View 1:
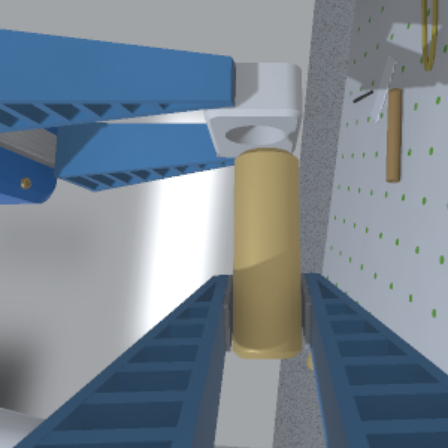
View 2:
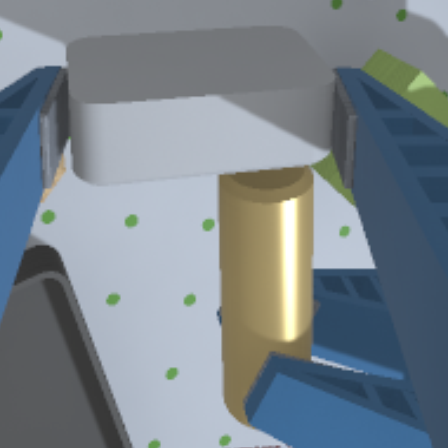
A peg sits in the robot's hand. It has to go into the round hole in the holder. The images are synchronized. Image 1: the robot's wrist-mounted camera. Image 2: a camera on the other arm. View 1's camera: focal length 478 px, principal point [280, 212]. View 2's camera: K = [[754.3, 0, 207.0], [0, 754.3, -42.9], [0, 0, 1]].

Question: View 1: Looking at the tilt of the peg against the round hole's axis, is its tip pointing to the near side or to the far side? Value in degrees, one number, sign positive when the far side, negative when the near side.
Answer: +2.2
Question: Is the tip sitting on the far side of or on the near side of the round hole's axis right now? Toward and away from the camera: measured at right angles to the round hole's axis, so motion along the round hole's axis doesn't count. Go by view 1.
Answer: near side
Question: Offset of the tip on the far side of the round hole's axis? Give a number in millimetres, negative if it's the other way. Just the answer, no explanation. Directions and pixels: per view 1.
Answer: -12.6
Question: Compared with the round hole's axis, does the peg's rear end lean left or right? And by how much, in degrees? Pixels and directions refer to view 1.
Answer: 0.6° left
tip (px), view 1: [266, 156]
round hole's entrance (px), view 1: [255, 135]
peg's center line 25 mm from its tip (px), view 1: [266, 230]
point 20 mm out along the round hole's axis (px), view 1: [256, 190]
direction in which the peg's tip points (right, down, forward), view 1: [-0.01, -0.98, 0.20]
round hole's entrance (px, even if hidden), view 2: [214, 135]
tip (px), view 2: [265, 167]
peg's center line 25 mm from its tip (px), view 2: [266, 264]
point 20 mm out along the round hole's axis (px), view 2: [212, 218]
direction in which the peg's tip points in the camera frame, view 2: [-0.03, -0.96, -0.27]
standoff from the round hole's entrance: 11.3 mm
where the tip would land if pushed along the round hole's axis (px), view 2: [267, 121]
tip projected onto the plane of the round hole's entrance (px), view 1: [266, 123]
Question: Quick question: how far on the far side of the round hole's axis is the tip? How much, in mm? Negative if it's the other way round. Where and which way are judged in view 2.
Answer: +6.9
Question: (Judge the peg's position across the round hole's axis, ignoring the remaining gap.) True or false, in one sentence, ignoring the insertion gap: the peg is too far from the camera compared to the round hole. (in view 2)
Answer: True, it is too far from the camera.
